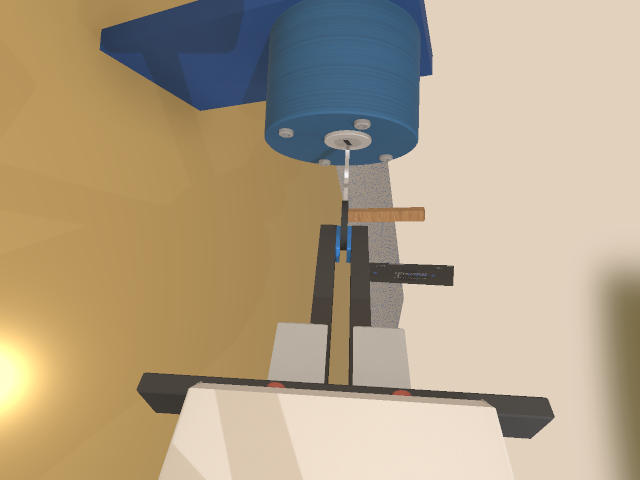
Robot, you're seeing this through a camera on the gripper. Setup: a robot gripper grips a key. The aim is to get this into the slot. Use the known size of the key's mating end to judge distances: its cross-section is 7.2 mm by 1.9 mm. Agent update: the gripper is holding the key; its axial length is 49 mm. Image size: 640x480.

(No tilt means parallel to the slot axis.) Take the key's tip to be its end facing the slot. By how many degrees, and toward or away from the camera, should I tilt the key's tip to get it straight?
5 degrees, toward the camera.

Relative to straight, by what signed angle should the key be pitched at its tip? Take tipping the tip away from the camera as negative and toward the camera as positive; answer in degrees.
+5°

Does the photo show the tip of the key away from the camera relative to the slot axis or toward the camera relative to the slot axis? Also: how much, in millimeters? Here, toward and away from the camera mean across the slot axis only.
toward, 3.3 mm

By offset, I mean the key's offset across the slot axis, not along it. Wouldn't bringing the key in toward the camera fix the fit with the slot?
No

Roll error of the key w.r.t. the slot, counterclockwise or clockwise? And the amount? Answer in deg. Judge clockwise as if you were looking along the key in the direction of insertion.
Can't tell exactly from this view: somewhere between 25° clockwise and 6° counterclockwise. I'd look again from closer, or from another side.
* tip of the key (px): (347, 146)
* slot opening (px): (347, 142)
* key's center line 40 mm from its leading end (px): (344, 230)
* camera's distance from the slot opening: 18.0 cm
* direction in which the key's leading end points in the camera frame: [0.05, -0.98, 0.17]
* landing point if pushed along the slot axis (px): (348, 140)
